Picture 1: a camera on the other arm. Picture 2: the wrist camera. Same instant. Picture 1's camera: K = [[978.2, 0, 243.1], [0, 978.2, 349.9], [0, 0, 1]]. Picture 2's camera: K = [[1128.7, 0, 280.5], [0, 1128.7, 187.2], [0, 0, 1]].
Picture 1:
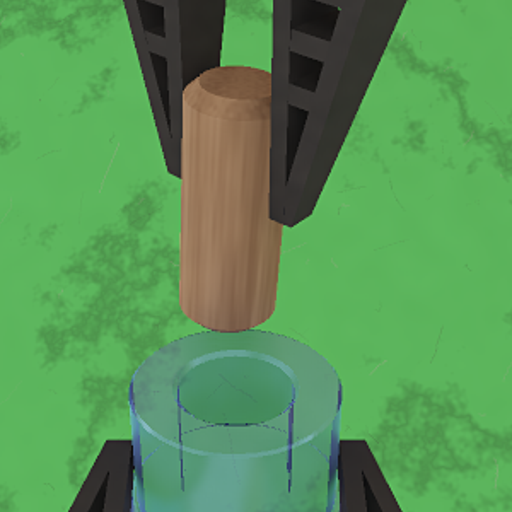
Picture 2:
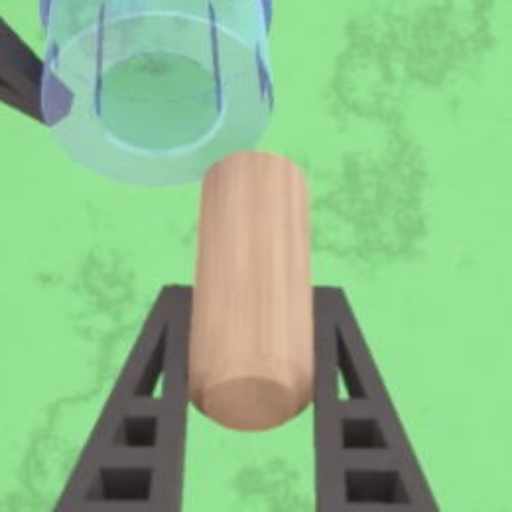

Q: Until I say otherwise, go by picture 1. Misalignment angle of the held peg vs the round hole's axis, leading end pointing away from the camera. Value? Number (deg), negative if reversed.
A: 3.9

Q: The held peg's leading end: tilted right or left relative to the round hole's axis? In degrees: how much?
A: left, 3.1°

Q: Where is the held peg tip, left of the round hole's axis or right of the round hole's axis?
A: left

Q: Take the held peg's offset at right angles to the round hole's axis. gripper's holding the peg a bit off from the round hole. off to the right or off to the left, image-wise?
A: to the left

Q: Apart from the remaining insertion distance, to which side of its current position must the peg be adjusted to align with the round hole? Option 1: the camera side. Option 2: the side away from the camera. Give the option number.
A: 1

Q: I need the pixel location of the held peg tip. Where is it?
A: [226, 311]

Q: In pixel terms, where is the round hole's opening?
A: [235, 385]

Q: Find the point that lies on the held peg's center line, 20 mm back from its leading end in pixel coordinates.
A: [233, 200]

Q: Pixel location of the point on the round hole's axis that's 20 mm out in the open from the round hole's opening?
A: [234, 263]

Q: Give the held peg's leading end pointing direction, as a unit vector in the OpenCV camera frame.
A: [-0.06, 0.78, 0.62]

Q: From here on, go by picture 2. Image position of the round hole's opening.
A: [158, 107]

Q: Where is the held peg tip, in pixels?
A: [254, 181]

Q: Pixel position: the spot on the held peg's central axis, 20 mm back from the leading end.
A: [252, 288]

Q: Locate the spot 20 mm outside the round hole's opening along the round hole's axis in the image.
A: [160, 216]

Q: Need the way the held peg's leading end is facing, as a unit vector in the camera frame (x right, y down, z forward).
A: [0.00, -0.69, 0.72]

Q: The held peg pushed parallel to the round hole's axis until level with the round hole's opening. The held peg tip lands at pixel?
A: [254, 177]

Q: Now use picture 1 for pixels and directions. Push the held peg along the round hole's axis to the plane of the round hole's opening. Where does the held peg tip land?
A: [227, 315]
